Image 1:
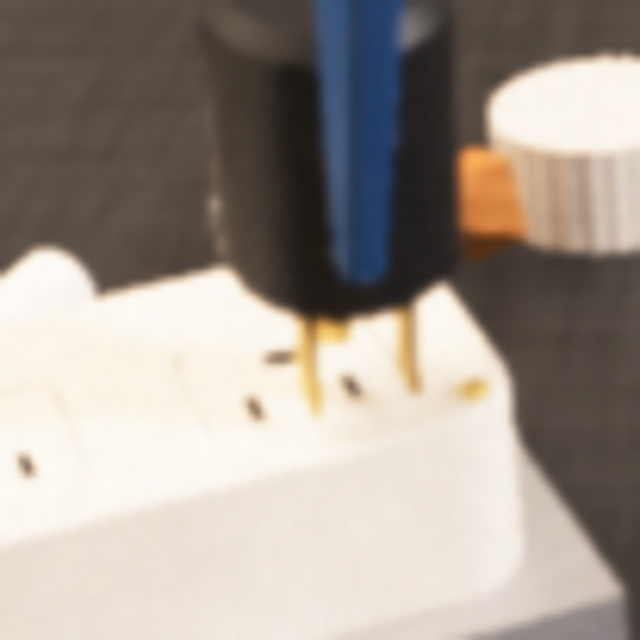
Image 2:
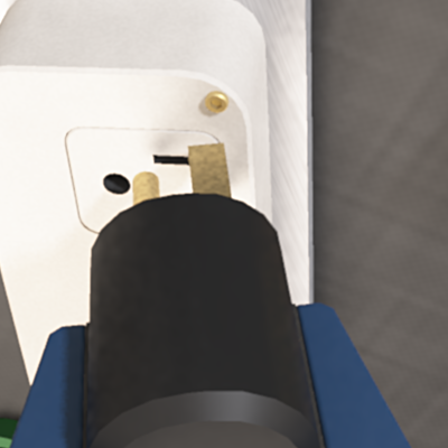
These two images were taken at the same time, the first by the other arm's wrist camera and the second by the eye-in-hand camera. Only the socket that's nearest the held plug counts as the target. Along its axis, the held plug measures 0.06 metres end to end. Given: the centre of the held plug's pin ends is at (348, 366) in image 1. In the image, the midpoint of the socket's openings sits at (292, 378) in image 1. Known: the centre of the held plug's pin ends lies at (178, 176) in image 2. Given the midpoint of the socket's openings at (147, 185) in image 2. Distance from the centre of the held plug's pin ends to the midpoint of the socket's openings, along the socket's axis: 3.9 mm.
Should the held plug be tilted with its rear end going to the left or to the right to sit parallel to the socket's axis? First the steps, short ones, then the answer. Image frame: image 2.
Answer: Leading end at (178, 176)
50 mm back along its center line: (199, 415)
If it were straight, that would be at (119, 415)
The difference has a component of 76.9 px to the right
At about 7.3 px/mm, that's 76.9 / 7.3 = 10.5 mm
Its rear end leans asin(10.5 / 50) = 12° that way, so its leading end points to the left
Final answer: left
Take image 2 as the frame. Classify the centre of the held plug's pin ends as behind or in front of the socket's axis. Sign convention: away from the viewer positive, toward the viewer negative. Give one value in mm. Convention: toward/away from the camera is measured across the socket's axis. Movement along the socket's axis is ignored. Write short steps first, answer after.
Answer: Image 2: leading end at (178, 176), socket at (147, 185)
Image 1: leading end at (348, 366), socket at (292, 378)
Let g be the gap along the axis, d the offset away from image 2's camera, and s the offset to the right in image 2
s ≈ 5.0 mm
In image 2 it looks -3.0 mm out along the axis: 0.69 g + 0.73 d - 0.01 s = -3.0
In image 1 it looks 7.2 mm across the axis (right is positive): -1.0 d - 0.08 s = 7.2
Solving: g = 3.8 mm, d = -7.6 mm
Final answer: -7.6
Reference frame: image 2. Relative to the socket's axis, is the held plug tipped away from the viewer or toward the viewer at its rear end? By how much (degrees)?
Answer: toward, 3°
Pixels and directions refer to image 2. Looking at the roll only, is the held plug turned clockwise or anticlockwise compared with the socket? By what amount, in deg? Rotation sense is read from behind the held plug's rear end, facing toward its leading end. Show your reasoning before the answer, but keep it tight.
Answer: Across its leading end, its midline runs from (132, 180) to (224, 172)
Matched to the socket, that would run from (132, 181) to (224, 171)
So it's rolled about 1° clockwise
Final answer: clockwise, 1°
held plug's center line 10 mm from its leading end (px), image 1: (344, 306)
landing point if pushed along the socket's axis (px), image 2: (182, 162)
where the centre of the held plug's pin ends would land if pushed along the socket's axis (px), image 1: (351, 392)
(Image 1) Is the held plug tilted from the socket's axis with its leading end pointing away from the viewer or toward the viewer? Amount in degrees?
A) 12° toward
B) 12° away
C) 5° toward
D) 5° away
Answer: B
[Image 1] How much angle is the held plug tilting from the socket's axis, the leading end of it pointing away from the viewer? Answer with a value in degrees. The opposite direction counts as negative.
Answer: +12
